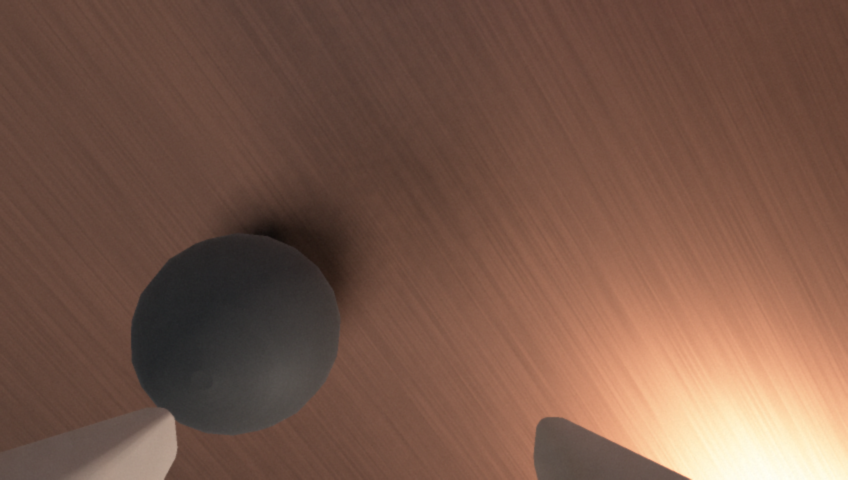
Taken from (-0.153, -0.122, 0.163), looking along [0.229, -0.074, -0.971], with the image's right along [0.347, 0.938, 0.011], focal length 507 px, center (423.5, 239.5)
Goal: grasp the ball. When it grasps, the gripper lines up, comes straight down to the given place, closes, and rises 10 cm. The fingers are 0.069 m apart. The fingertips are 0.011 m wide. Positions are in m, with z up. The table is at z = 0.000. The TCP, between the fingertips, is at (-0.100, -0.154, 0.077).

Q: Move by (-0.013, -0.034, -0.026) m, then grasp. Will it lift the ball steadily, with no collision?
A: No.

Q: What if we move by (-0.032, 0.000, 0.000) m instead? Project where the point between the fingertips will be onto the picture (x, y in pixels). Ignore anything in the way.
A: (289, 292)

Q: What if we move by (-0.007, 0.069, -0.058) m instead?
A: (591, 220)

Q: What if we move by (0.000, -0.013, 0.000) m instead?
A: (293, 457)

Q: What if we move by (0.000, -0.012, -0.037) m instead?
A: (330, 366)

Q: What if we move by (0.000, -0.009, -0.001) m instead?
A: (315, 449)
